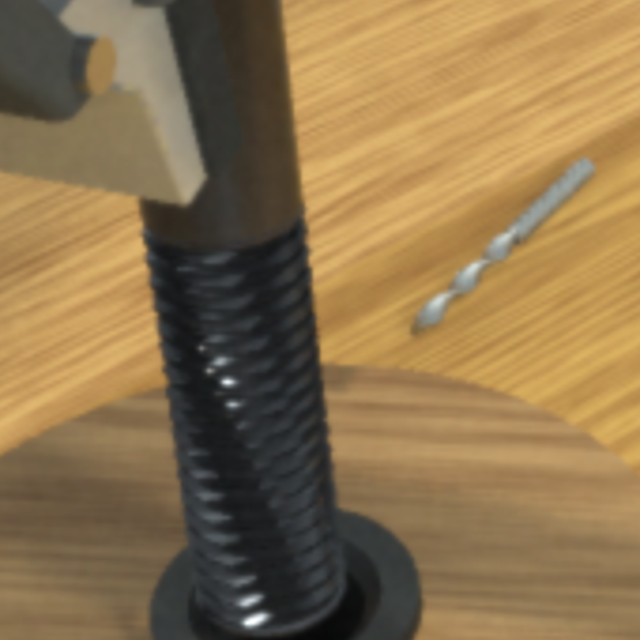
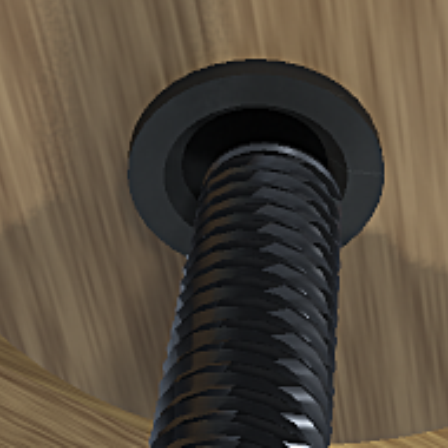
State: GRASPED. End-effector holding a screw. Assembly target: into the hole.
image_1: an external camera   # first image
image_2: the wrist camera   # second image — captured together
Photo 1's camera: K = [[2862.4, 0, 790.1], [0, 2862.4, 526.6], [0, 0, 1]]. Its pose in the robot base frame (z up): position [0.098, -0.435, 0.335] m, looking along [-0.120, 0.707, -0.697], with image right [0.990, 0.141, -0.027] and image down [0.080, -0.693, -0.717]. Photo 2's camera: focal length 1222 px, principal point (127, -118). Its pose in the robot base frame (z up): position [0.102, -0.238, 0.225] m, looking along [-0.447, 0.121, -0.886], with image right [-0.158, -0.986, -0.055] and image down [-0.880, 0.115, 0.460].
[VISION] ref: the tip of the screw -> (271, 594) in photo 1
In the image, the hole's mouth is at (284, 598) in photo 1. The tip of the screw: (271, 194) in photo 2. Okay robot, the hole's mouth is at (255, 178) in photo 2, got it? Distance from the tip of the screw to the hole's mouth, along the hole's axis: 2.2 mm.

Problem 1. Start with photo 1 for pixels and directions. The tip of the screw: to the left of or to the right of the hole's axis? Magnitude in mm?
1 mm left
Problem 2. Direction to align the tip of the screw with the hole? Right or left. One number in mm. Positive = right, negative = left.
1
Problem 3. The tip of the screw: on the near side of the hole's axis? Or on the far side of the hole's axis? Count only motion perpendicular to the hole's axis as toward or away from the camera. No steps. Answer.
Near side
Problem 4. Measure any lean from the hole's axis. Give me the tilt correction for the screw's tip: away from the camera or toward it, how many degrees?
Away from the camera, 7°
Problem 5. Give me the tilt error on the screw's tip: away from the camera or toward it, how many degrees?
Toward the camera, 7°
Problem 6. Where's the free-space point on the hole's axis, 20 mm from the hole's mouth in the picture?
(255, 460)
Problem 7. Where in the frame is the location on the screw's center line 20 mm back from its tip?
(252, 439)
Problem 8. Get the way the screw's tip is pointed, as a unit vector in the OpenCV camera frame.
[-0.01, 0.80, 0.60]
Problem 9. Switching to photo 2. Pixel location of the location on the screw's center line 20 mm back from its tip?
(253, 334)
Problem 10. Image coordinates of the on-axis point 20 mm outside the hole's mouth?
(262, 316)
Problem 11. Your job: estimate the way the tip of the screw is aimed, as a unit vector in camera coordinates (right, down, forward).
[0.19, -0.46, 0.87]
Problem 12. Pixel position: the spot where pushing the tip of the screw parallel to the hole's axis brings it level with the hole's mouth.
(270, 181)
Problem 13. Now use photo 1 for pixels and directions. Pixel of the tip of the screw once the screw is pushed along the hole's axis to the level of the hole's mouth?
(275, 608)
